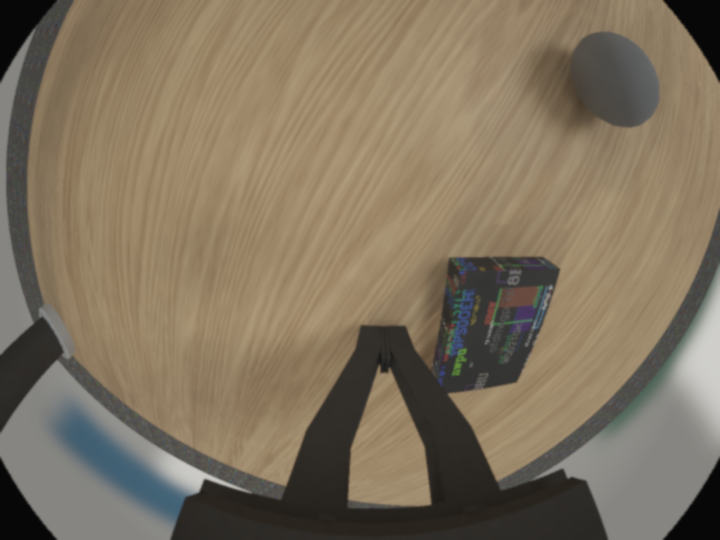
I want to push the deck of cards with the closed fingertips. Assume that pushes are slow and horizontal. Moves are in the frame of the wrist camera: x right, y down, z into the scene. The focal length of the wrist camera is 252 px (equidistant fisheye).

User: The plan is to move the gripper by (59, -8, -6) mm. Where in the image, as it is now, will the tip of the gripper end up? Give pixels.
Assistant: (488, 316)

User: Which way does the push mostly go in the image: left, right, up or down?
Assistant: right

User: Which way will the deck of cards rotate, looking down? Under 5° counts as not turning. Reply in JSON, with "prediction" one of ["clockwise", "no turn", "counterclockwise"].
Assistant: {"prediction": "clockwise"}
